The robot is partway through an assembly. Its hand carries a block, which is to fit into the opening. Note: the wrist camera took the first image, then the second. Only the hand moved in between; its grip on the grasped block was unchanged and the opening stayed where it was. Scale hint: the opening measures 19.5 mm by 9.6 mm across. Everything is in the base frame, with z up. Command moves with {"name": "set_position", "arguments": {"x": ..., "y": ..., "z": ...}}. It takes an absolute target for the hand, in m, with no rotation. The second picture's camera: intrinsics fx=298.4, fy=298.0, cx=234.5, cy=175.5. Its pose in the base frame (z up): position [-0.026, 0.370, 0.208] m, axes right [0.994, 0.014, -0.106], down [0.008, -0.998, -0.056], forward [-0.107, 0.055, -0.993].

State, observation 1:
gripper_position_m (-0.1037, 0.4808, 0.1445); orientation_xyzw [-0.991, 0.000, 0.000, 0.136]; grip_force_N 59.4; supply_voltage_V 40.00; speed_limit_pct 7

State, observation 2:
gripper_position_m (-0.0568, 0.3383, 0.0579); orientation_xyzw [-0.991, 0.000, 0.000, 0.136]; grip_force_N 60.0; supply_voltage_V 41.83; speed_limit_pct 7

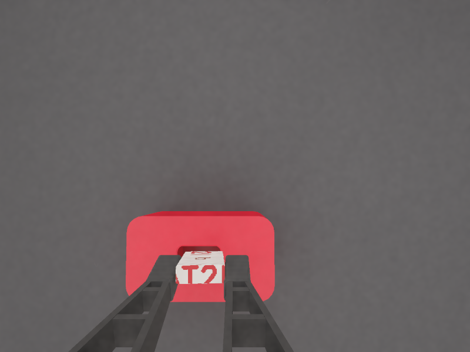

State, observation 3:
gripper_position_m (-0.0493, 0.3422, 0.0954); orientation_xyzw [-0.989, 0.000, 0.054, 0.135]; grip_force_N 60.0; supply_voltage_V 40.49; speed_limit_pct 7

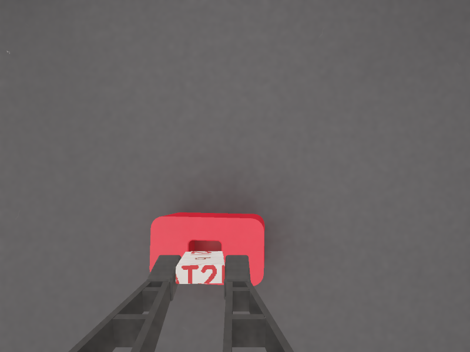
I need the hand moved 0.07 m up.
{"name": "set_position", "arguments": {"x": -0.0493, "y": 0.3422, "z": 0.1654}}
